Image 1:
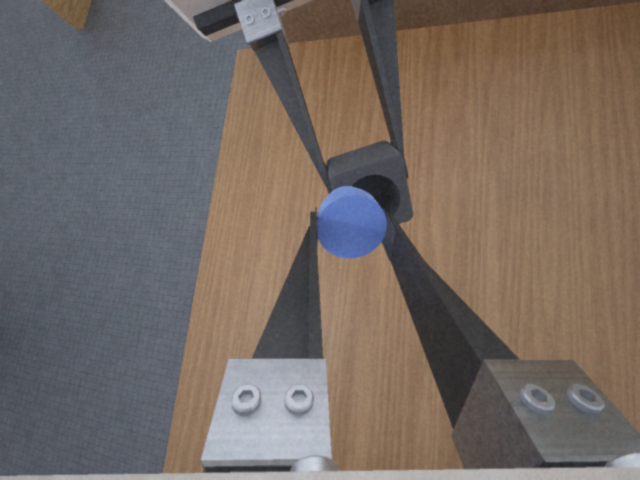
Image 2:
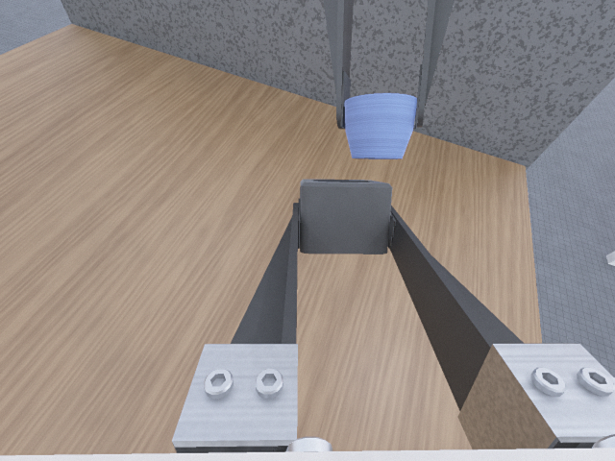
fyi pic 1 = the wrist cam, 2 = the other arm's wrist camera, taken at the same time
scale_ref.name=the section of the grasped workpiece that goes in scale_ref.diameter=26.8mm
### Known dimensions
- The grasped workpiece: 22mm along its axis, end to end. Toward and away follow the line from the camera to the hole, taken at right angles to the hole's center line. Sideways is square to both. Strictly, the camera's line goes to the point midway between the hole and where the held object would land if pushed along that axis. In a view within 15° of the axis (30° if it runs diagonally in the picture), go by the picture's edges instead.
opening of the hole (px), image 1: [372, 201]
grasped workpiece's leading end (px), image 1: [345, 207]
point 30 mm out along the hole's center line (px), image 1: [385, 229]
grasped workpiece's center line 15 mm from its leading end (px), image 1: [349, 221]
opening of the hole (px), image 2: [342, 180]
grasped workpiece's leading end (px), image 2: [376, 158]
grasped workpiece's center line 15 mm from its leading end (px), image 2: [379, 120]
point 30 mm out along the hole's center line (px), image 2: [345, 108]
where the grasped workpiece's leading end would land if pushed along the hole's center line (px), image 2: [375, 181]
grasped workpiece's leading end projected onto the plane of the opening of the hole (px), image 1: [343, 199]

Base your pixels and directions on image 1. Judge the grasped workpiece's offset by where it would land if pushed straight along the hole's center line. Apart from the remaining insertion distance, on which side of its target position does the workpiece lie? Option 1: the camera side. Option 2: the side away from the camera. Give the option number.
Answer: 1

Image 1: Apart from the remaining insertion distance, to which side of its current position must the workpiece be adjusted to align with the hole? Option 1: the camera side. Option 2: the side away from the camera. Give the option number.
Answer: 2

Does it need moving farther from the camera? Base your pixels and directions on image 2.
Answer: Yes.
